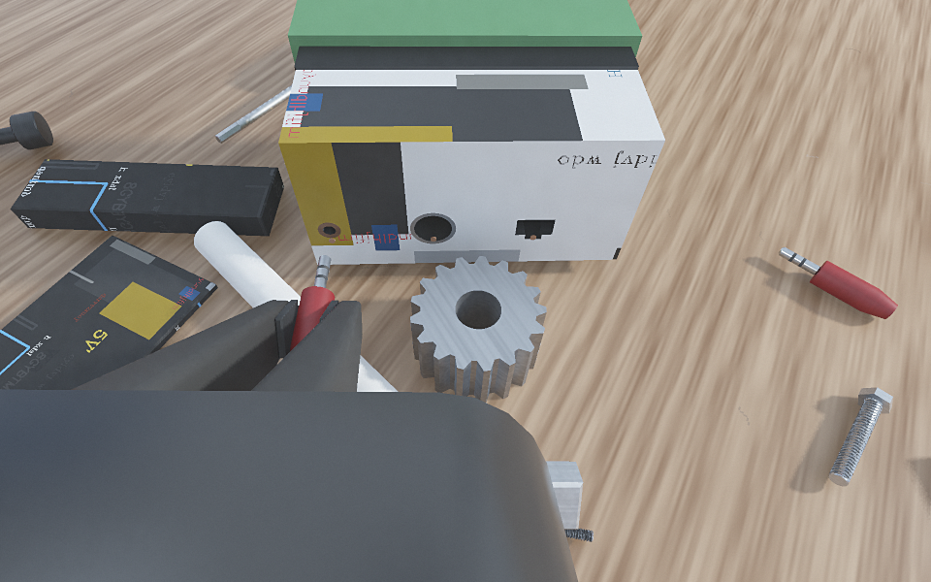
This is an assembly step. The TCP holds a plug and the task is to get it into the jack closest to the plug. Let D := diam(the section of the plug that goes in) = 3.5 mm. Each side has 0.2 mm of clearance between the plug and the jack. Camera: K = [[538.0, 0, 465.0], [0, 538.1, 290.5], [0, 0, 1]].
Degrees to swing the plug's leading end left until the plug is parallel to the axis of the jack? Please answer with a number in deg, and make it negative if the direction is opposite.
2
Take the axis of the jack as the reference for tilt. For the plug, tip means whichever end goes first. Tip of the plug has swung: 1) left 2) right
2
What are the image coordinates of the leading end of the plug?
(325, 257)
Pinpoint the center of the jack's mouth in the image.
(329, 230)
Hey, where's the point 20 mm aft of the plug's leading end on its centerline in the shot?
(315, 313)
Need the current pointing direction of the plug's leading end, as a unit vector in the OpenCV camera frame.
[-0.01, -0.82, 0.58]
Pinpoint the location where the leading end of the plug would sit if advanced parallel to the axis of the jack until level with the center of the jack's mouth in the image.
(329, 229)
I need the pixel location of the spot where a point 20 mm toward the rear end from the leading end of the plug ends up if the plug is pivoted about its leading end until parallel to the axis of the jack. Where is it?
(317, 313)
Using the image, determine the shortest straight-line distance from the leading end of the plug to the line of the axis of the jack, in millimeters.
0.5 mm
